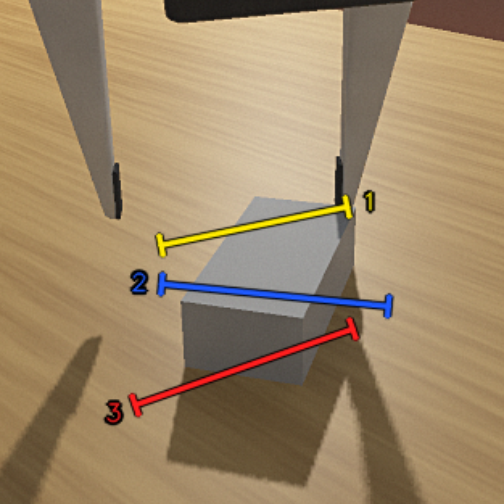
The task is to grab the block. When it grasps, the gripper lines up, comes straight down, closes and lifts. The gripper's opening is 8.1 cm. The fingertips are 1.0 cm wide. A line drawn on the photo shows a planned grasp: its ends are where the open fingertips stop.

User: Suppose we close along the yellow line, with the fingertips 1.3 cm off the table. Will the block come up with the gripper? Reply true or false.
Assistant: false
